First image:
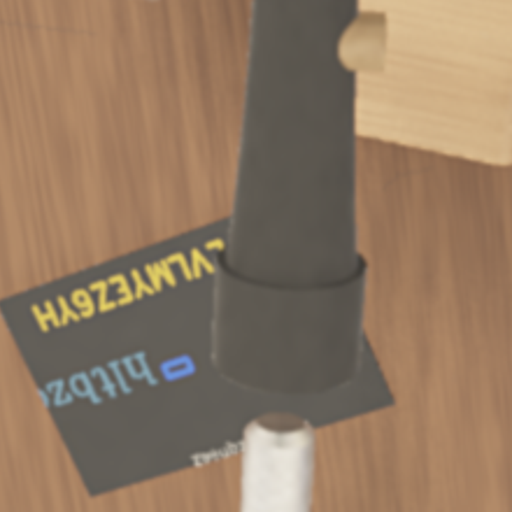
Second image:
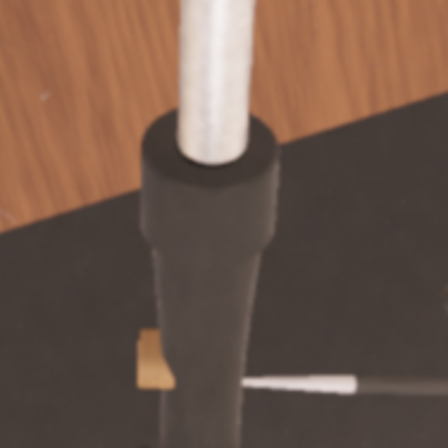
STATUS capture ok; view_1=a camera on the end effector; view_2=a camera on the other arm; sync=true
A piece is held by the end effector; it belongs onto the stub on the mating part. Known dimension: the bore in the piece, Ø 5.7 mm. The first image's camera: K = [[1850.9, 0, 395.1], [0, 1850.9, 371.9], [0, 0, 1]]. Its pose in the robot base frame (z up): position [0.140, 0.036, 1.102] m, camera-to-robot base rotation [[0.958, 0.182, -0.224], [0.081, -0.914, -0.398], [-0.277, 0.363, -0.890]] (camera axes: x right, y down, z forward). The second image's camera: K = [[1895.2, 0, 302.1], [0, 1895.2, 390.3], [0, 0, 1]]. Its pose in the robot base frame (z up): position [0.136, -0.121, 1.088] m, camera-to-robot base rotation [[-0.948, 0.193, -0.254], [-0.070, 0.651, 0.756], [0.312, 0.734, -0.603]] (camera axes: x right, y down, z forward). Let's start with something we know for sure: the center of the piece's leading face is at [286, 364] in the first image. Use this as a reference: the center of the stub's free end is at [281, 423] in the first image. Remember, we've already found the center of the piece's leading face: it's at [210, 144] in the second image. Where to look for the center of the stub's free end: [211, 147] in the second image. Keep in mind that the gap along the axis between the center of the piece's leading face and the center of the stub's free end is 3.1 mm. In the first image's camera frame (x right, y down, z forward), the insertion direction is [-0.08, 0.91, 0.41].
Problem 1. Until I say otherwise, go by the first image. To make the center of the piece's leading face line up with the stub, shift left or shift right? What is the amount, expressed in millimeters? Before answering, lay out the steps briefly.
Leading end at [286, 364], stub at [281, 423]
Gap along the axis ≈ 3.1 mm
Pushed straight on, it lands at [284, 401]
Its miss has a component of 1.8 px right
Scale that way ≈ 13.35 px/mm
Offset = 1.8 / 13.35 = 0.1 mm
Answer: left, 0.1 mm
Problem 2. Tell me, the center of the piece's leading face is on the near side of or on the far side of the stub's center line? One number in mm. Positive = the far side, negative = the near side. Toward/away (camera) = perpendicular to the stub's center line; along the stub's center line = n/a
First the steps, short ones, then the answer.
The first image: leading end at [286, 364], stub at [281, 423]
The second image: leading end at [210, 144], stub at [211, 147]
Let g be the gap along the axis, d the offset away from the first image's camera, and s the offset to the right in the first image
s ≈ 0.1 mm
In the first image it looks 4.5 mm out along the axis: 0.9 g + 0.44 d = 4.5
In the second image it looks -0.2 mm out along the axis: 0.75 g - 0.66 d = -0.2
Solving: g = 3.1 mm, d = 3.8 mm
Answer: 3.8
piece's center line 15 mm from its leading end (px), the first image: [296, 175]
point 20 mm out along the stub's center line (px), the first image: [296, 165]
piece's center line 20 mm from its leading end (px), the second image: [204, 320]
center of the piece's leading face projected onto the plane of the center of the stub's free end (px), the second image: [211, 114]
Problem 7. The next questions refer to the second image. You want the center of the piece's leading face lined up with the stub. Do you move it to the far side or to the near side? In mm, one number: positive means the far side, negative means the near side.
-3.9
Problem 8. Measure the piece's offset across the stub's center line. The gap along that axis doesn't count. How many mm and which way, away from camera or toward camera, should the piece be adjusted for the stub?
3.9 mm toward the camera.
